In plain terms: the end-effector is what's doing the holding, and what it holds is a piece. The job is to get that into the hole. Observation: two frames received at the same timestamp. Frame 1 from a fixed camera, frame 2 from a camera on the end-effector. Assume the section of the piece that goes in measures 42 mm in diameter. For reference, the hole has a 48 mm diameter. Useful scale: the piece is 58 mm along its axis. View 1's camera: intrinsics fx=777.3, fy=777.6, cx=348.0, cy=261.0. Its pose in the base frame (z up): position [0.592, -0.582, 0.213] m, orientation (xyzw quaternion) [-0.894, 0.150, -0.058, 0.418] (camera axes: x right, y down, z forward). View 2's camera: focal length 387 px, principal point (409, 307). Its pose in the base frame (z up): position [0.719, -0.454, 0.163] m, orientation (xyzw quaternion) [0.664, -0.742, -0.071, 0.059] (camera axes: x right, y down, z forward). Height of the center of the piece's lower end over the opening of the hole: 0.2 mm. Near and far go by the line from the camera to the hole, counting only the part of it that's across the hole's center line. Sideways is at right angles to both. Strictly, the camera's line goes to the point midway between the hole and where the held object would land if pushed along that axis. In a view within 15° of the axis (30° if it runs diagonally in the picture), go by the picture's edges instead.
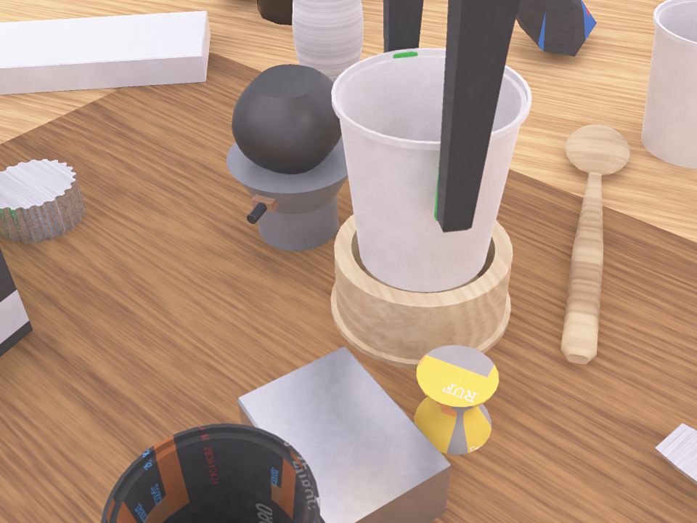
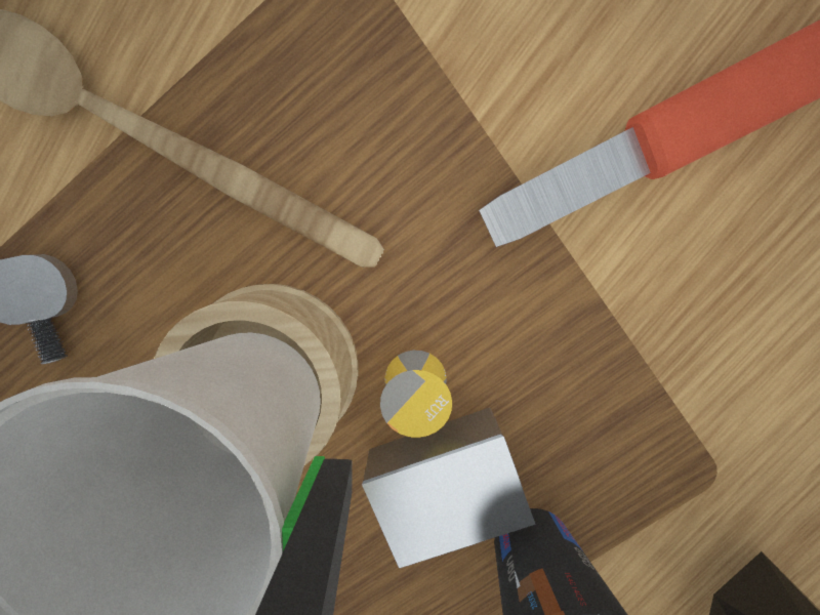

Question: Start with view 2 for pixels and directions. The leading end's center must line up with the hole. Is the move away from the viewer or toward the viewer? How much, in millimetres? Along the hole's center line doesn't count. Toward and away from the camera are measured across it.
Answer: Away, 1.2 mm
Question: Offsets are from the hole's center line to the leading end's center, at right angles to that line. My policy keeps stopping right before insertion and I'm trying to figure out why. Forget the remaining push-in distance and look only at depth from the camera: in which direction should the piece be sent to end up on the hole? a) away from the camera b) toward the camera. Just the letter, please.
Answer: a
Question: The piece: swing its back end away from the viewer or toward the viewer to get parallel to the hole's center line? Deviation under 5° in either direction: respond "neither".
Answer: neither
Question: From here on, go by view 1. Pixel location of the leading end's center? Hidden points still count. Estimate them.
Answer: (422, 249)
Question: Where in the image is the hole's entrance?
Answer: (422, 244)
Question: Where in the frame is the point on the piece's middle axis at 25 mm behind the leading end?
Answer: (425, 187)
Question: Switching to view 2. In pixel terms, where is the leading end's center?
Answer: (252, 398)
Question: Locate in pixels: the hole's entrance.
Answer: (245, 395)
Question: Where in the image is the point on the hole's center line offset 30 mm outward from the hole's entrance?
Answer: (190, 447)
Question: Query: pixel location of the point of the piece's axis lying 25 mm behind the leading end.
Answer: (212, 439)
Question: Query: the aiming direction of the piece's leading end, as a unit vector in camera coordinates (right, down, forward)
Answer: [0.00, -0.18, 0.98]
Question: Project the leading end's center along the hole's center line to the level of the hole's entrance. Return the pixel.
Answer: (253, 397)
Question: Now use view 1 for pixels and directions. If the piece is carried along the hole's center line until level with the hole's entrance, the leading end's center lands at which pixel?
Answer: (422, 249)
